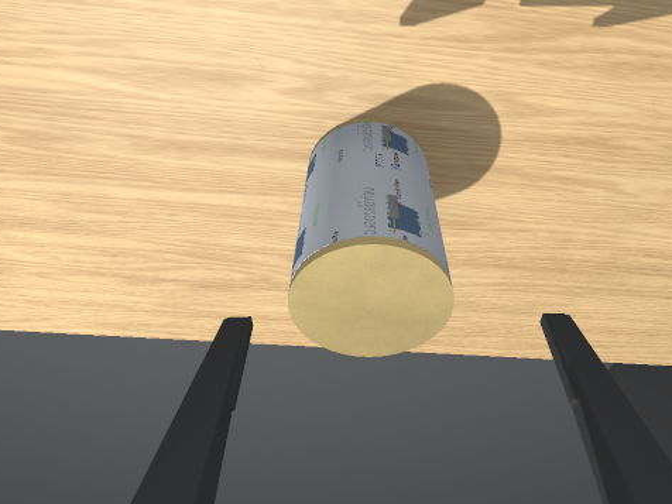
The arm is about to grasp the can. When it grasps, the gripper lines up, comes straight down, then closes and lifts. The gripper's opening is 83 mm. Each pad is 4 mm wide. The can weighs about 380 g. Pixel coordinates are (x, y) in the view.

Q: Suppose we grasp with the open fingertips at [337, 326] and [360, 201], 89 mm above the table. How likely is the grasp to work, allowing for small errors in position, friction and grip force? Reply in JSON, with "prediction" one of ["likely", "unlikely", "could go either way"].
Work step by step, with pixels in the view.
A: Way in: clear.
The fingers overlap it by 21 mm from their tips.
Width at the pads: 71 mm
Once gripped, the pads press on it about 15° from head-on.
Weight: about 380 g
Center of mass: [369, 228], 11 mm horizontally from the middle of where it's gripped
The pads can hold that.
Answer: {"prediction": "likely"}
